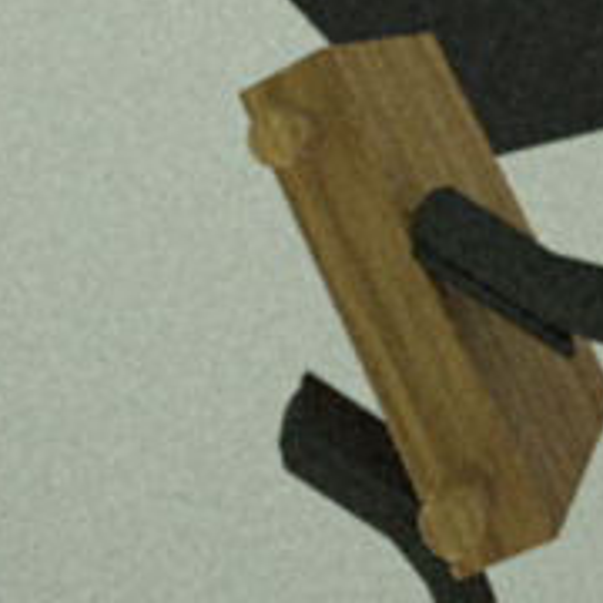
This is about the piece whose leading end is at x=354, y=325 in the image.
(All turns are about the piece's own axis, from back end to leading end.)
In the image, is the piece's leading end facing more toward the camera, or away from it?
Toward
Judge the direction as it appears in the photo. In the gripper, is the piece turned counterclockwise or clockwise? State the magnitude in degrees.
Clockwise, 27.4°
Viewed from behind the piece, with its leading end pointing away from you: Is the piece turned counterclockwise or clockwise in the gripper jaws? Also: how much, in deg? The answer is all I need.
Counterclockwise, 27.4°
